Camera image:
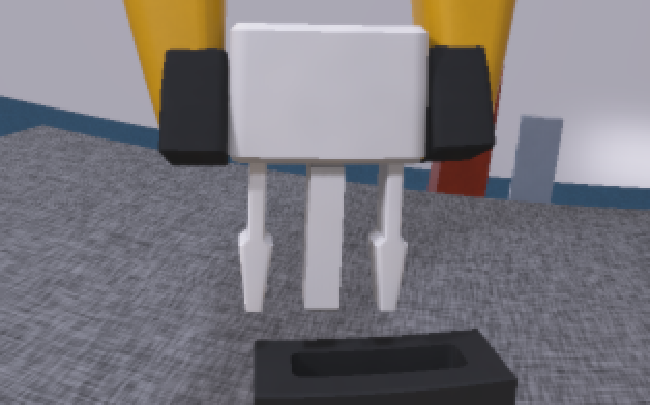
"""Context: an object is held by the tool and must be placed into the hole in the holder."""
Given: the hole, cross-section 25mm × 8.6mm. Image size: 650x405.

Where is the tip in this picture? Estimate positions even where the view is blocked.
(319, 303)

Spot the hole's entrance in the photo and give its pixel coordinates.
(378, 361)

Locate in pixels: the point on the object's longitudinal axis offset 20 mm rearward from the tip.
(324, 174)

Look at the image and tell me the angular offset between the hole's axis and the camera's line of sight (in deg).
65

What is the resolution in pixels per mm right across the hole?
6.9

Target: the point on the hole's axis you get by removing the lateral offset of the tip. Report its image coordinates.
(380, 313)

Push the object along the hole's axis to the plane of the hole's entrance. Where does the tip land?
(318, 349)

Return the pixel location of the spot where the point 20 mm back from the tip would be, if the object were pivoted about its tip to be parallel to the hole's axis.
(321, 175)

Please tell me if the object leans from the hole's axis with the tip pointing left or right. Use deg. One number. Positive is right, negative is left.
-1

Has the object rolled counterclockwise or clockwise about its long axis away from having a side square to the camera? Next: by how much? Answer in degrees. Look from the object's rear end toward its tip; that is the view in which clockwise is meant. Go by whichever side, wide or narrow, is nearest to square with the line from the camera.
6 degrees counterclockwise

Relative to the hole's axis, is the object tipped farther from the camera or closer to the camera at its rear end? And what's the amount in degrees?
1 degree farther

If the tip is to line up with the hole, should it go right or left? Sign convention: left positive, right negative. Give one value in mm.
-9

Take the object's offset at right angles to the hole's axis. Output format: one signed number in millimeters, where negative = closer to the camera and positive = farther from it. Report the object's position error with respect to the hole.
4

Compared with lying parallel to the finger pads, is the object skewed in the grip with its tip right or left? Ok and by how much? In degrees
2 degrees left

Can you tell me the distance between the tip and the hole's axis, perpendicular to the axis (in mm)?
10
